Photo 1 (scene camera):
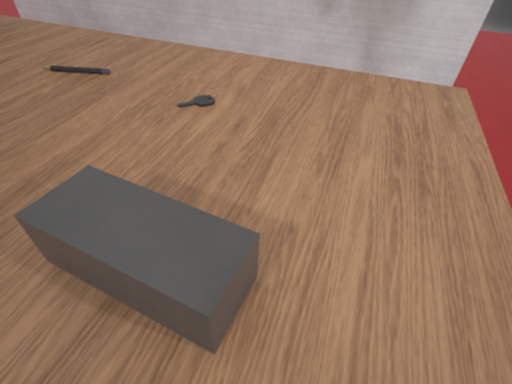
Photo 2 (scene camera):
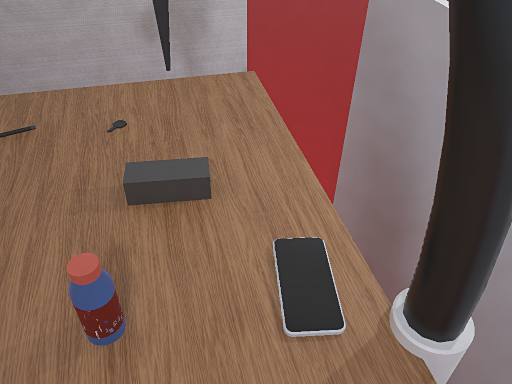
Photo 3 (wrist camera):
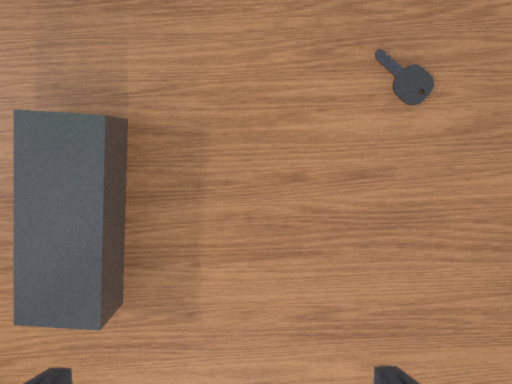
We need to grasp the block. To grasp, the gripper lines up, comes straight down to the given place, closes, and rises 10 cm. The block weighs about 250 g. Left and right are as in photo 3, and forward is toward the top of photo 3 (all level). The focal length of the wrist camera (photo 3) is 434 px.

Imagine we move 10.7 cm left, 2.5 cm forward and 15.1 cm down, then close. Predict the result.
It's held firmly, and lifts cleanly.

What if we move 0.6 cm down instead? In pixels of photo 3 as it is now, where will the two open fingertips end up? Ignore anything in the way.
[81, 365] and [367, 364]

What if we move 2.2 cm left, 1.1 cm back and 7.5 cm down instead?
[94, 312] and [279, 311]

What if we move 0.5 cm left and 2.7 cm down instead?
[90, 335] and [337, 334]
